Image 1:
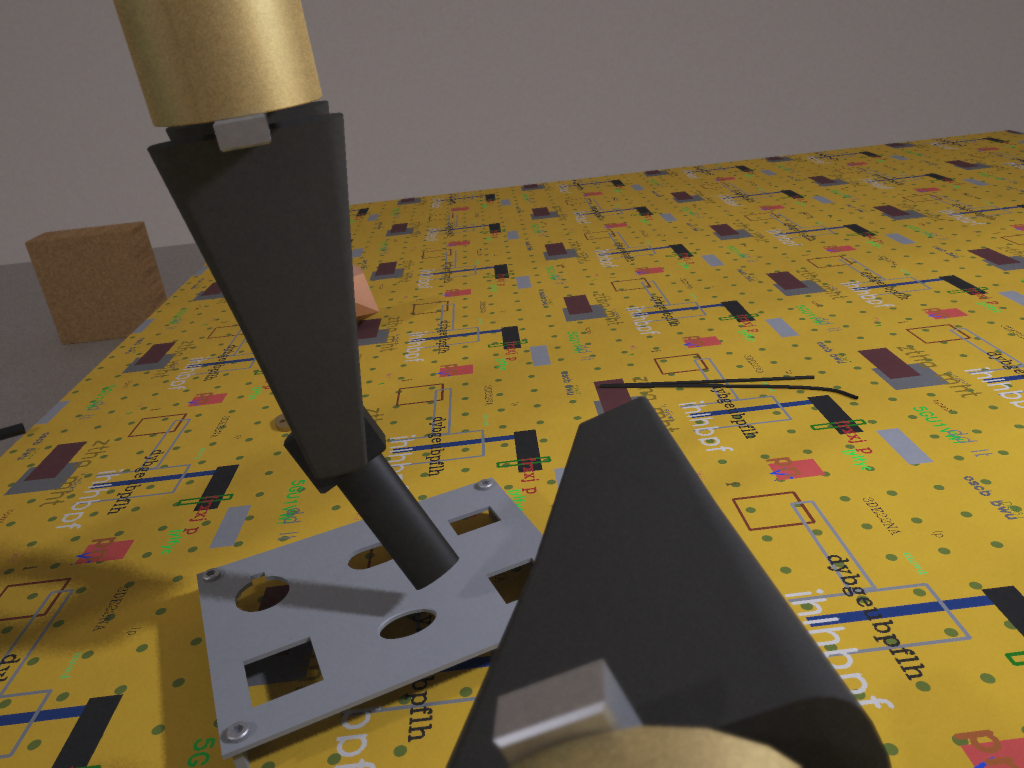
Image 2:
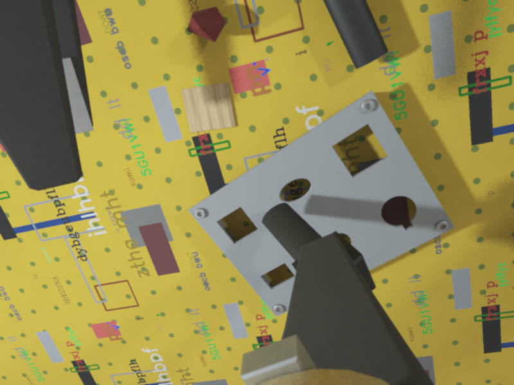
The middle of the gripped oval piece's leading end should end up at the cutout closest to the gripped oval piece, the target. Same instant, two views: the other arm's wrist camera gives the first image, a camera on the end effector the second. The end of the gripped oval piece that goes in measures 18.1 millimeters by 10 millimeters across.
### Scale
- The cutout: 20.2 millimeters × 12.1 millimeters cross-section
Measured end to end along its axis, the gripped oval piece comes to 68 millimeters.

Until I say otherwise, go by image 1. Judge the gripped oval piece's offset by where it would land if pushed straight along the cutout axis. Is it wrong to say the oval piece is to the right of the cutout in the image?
No

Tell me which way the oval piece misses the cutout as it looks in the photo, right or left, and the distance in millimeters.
Right, 13 millimeters

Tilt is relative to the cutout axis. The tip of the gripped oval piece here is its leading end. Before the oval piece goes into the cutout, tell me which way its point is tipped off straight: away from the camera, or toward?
Toward

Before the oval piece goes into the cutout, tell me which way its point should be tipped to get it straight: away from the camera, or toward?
Away

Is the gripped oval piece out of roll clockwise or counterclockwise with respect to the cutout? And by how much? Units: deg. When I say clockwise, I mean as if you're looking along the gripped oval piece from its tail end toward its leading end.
8° clockwise

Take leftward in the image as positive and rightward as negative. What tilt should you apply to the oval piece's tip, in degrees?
25°

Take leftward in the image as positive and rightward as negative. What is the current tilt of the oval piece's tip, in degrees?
-25°

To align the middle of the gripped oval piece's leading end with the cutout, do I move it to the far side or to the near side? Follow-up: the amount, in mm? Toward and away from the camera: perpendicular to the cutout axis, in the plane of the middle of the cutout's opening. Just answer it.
3 mm to the near side

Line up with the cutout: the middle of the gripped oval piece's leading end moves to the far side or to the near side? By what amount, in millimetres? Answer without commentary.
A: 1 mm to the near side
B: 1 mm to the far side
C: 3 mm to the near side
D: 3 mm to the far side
C
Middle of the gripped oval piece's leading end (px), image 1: (437, 573)
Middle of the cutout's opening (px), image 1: (407, 622)
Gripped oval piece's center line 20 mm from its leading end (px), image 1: (403, 528)
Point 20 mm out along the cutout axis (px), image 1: (397, 576)
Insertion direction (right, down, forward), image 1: [0.10, 0.90, 0.42]
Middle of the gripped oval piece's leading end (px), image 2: (275, 213)
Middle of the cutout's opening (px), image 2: (295, 190)
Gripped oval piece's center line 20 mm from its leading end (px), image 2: (292, 232)
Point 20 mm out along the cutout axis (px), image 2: (295, 205)
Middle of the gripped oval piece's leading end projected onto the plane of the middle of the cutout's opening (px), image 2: (276, 202)
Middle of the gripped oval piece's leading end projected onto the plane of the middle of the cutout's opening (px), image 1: (443, 608)
